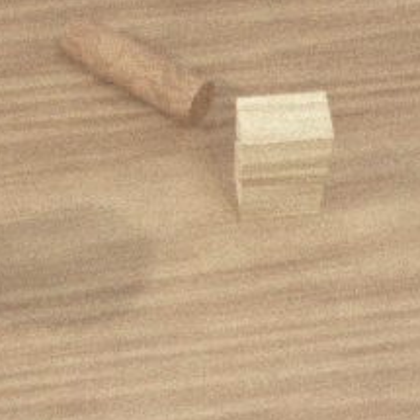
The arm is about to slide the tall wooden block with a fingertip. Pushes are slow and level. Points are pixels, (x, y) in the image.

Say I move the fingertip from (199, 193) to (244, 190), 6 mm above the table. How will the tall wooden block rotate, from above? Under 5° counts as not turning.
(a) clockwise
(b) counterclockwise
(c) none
c
